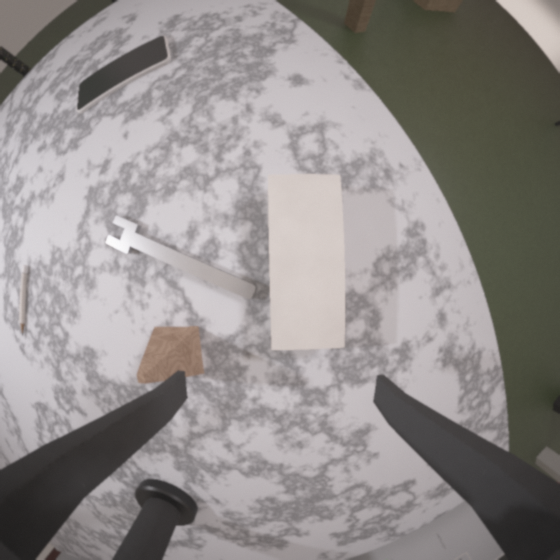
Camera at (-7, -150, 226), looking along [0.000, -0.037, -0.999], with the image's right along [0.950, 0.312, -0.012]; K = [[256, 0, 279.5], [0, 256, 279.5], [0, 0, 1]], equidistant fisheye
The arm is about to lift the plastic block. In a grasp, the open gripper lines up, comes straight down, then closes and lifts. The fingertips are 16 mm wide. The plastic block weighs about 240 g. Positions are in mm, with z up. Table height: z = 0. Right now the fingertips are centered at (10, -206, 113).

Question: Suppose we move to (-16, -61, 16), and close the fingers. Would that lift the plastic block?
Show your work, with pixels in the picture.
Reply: Open fingertips: (250, 169) and (358, 173)
Their height above the table: 16 mm
Way in: clear.
Between the pads: nothing. They close 2 mm to the side of it.
Answer: No

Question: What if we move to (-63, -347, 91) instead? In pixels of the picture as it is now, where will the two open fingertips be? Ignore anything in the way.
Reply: (98, 464) and (195, 493)

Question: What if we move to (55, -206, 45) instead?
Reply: (274, 366) and (394, 363)
